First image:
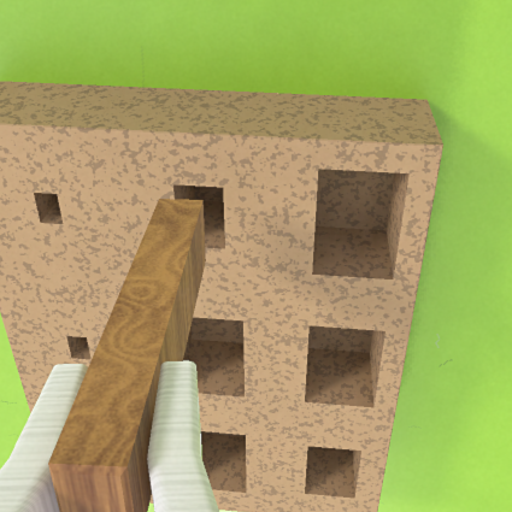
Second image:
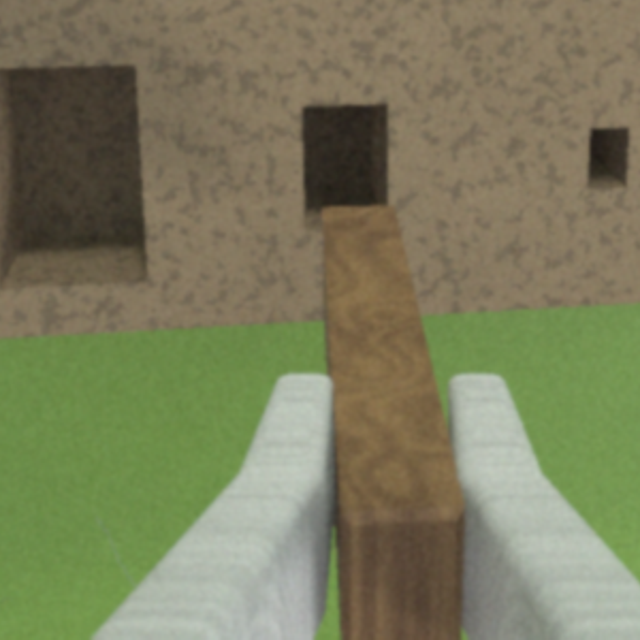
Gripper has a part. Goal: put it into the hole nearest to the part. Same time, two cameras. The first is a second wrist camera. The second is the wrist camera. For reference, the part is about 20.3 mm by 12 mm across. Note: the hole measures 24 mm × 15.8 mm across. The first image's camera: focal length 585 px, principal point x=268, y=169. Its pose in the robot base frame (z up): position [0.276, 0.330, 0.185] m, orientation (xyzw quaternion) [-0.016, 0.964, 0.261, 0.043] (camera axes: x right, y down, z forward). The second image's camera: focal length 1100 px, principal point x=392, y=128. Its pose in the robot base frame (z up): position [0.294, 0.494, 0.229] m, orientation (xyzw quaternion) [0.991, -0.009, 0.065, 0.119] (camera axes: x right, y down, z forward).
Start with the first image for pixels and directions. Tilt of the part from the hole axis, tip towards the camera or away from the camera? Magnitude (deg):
4 deg away

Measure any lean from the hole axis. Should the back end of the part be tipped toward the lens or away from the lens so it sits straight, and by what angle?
Away from the lens, 4°

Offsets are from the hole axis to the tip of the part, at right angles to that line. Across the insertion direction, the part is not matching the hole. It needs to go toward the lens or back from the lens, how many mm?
Back from the lens, 9.9 mm.

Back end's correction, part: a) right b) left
b

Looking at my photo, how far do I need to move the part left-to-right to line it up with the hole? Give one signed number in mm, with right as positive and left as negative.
+3.5 mm

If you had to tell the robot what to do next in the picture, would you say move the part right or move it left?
I'd say move it right.
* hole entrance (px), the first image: x=200, y=217
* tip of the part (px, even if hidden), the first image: x=183, y=229
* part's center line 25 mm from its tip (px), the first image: x=166, y=284
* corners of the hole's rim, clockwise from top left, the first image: x=173, y=184, x=223, y=187, x=225, y=248, x=178, y=245
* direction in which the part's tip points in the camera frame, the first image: [0.04, -0.45, 0.89]
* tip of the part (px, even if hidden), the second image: x=358, y=260
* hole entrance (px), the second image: x=345, y=168
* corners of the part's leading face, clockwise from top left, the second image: x=327, y=210, x=388, y=209, x=388, y=309, x=328, y=311
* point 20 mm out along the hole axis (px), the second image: x=356, y=200
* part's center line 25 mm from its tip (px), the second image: x=367, y=329
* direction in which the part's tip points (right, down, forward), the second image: [-0.08, -0.29, 0.95]
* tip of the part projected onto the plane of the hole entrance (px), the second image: x=347, y=222
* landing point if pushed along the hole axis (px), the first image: x=197, y=190
